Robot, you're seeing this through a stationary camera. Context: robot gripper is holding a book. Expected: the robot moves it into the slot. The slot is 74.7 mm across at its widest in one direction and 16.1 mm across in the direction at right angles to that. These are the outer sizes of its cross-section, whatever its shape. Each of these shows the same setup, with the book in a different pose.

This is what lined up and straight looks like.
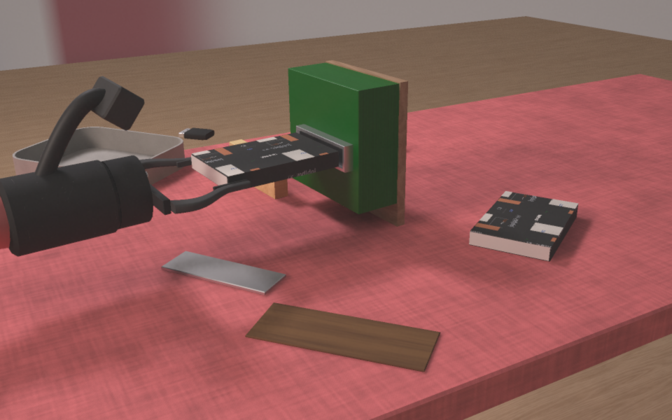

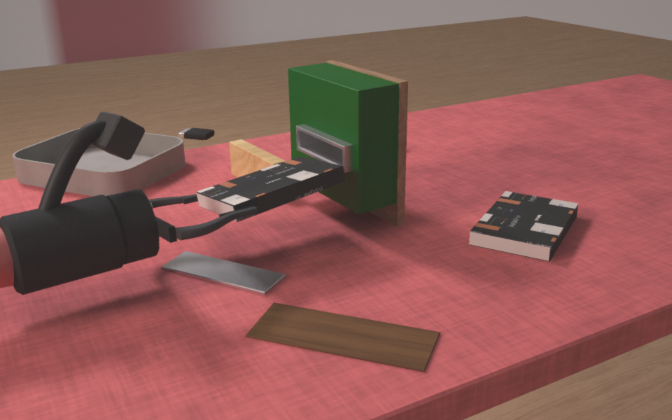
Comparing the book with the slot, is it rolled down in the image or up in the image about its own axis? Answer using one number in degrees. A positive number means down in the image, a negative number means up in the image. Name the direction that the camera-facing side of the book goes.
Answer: -8.5
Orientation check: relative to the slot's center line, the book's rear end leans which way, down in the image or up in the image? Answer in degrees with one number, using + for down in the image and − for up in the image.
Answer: 5.5
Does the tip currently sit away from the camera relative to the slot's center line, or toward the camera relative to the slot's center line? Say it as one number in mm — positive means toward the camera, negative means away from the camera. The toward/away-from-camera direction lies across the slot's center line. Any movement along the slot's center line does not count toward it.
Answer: 9.3

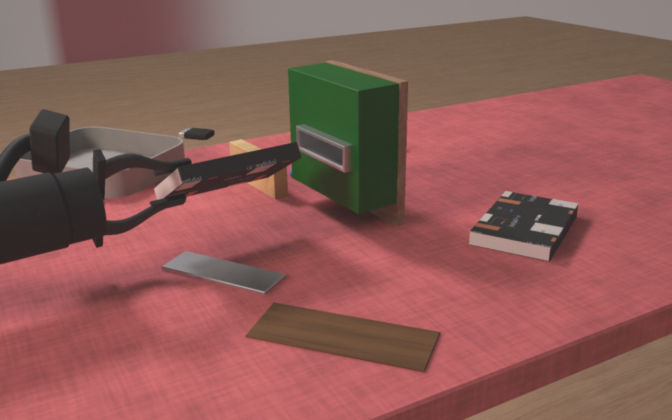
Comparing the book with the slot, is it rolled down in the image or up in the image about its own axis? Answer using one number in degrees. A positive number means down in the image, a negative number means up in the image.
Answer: -30.8
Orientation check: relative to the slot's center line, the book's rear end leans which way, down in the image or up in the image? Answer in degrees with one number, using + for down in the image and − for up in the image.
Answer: 0.0
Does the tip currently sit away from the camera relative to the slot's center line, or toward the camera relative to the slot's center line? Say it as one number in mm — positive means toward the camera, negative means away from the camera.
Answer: -2.2

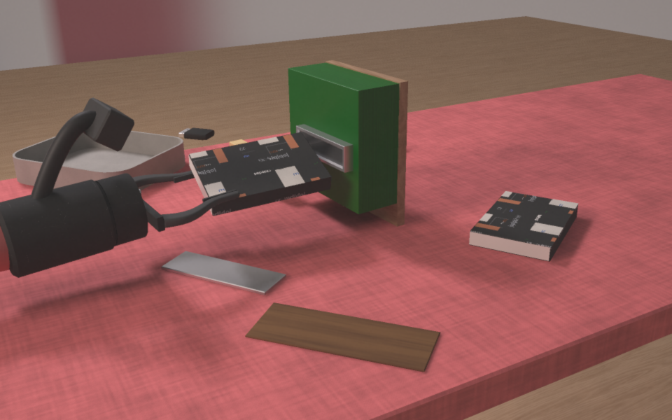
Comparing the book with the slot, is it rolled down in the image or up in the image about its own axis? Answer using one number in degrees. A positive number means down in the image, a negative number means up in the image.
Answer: 18.3
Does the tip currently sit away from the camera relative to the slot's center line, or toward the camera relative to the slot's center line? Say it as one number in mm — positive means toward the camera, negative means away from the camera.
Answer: 0.3
